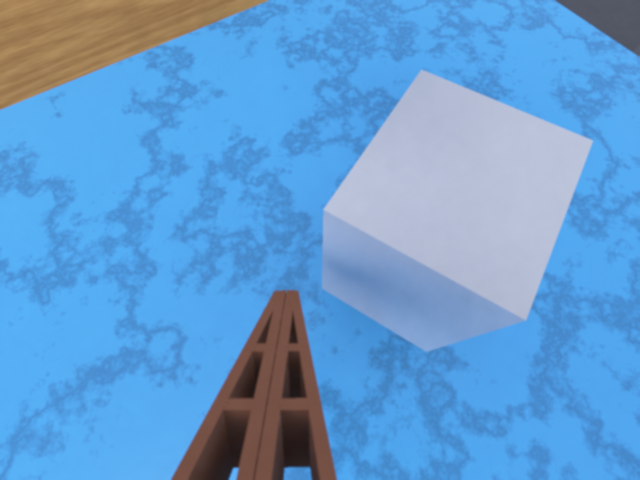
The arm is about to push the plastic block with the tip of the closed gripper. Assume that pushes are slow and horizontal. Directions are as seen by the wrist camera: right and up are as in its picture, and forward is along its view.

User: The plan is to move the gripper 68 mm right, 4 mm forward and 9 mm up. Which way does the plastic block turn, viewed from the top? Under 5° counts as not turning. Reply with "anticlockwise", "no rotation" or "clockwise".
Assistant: anticlockwise

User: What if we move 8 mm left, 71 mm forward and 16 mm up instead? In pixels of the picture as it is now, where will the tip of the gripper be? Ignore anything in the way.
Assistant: (285, 251)

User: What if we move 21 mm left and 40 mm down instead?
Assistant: (220, 439)

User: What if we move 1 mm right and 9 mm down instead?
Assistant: (291, 340)

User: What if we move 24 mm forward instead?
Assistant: (293, 297)

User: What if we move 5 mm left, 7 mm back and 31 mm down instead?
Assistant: (266, 424)

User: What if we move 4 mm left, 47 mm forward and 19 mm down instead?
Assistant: (288, 330)

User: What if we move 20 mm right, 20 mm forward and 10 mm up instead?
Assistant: (346, 272)

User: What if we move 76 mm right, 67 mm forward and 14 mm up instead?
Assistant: (449, 255)
